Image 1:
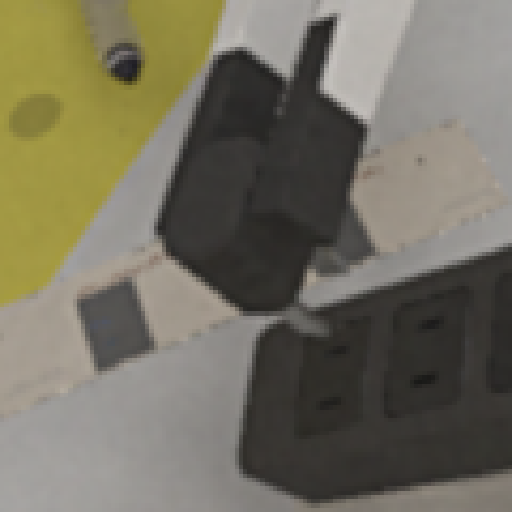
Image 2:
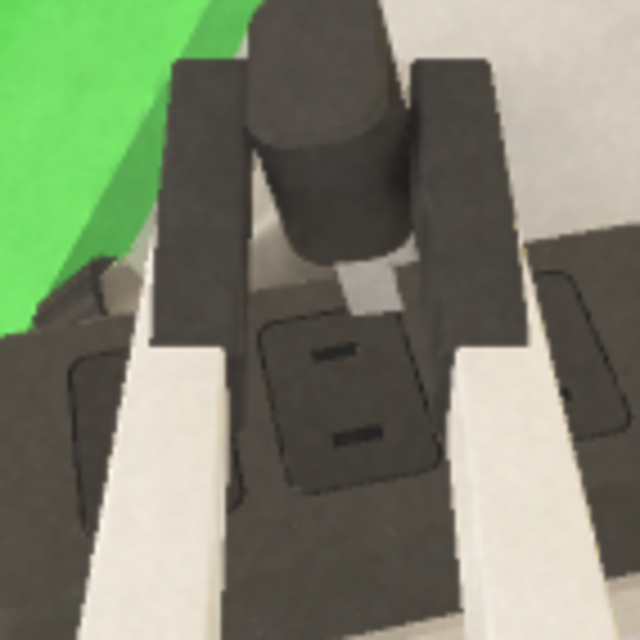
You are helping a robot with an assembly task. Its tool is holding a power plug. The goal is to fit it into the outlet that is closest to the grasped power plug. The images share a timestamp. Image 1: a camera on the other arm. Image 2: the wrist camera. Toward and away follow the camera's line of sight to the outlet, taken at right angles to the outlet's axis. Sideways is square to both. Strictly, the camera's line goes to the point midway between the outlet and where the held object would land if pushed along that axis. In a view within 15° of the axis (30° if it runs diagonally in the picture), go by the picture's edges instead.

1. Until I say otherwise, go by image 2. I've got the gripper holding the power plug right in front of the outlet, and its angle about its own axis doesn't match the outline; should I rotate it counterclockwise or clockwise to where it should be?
Rotate it 12° counterclockwise.
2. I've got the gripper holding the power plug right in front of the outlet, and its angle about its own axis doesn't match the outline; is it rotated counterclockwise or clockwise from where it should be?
It's rotated 12° clockwise from where it should be.
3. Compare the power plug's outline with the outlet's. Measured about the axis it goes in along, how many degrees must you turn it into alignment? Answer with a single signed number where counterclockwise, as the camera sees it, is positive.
+12 degrees
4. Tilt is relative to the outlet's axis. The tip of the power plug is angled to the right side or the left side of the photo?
It is angled to the right side.
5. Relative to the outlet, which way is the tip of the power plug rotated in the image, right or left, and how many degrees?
Right, 12 degrees
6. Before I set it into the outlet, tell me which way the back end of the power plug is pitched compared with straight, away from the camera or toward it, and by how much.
Toward the camera by 3°
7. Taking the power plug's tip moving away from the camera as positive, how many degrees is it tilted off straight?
3°
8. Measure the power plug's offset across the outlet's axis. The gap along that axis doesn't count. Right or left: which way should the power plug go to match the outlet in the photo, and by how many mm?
Left, 2.9 mm
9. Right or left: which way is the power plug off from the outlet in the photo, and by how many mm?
Right, 2.9 mm
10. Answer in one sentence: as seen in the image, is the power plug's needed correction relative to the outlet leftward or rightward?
Its needed correction is leftward.
